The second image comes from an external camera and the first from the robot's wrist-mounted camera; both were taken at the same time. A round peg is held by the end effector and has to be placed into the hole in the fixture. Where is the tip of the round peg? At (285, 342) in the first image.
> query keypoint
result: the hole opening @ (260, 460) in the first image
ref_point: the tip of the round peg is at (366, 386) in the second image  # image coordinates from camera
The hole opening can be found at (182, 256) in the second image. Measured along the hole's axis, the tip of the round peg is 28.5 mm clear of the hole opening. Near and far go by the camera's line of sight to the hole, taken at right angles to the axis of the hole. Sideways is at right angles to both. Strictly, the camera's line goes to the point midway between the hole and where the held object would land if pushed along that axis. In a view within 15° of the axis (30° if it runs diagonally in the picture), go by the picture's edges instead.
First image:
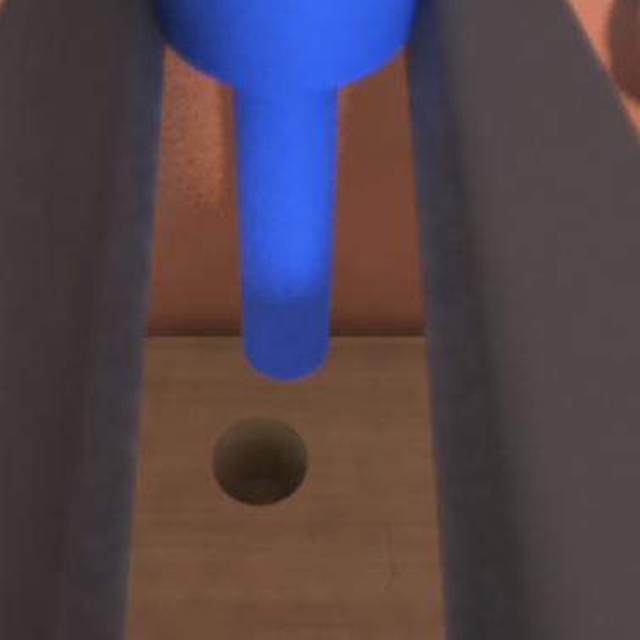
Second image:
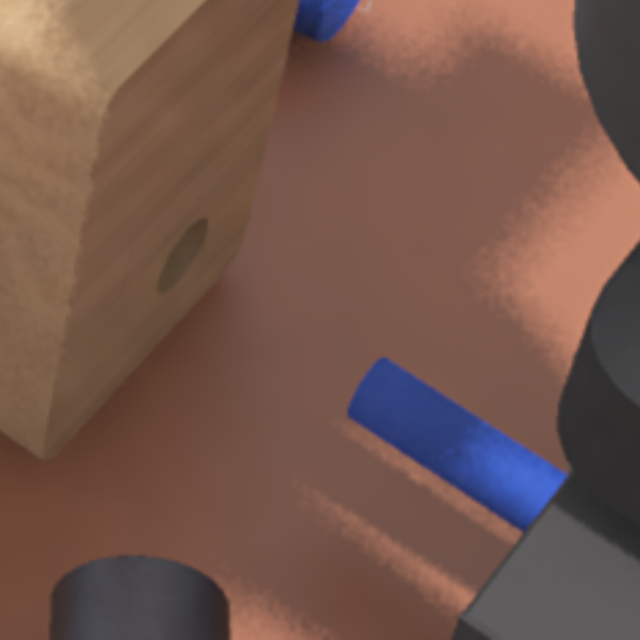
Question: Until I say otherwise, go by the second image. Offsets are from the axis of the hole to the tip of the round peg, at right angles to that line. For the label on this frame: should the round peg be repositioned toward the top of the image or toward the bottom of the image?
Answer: Top

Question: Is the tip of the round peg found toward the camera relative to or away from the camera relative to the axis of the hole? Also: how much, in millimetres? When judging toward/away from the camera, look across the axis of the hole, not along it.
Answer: toward, 3.4 mm

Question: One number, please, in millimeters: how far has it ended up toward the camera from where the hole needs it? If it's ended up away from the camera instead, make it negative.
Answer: +3.4 mm

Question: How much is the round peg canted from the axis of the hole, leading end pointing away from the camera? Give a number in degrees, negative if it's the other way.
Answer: 0

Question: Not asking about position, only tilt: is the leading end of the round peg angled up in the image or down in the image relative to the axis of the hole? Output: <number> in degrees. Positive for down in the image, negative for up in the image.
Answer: 0
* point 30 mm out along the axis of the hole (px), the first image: (256, 316)
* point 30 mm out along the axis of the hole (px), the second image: (386, 388)
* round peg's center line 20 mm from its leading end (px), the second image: (511, 481)
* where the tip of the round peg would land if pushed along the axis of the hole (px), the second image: (171, 259)
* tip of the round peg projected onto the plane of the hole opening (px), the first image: (285, 476)
